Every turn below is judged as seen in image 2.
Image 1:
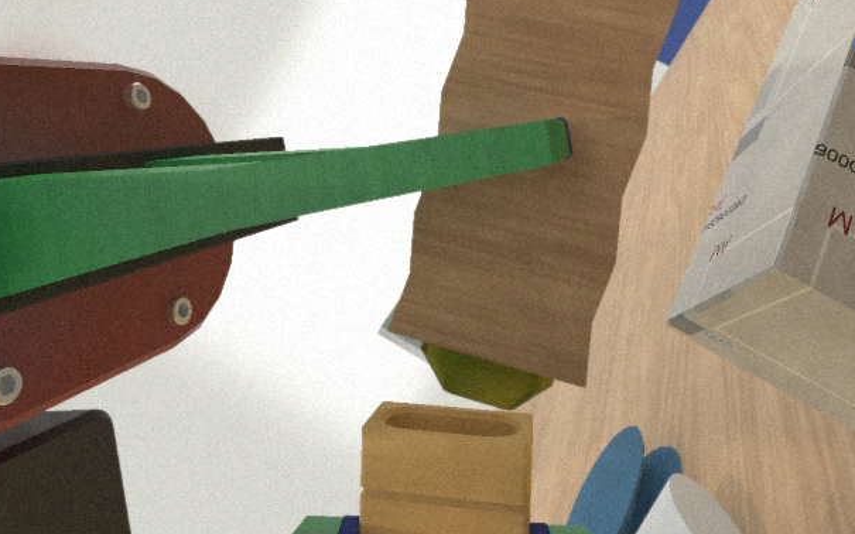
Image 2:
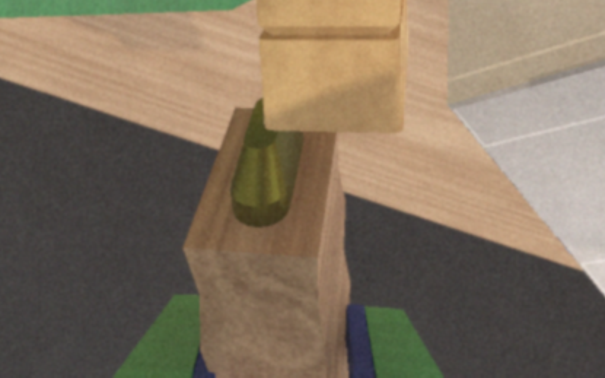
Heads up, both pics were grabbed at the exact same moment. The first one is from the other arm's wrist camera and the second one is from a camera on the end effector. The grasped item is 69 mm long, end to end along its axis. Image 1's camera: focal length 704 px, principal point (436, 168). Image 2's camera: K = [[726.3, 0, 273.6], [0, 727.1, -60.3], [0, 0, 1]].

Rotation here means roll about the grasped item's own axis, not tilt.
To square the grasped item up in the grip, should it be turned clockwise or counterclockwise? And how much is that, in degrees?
6.6° counterclockwise

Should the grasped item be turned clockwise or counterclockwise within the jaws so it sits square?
counterclockwise

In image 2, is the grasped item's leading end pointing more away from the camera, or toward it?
toward
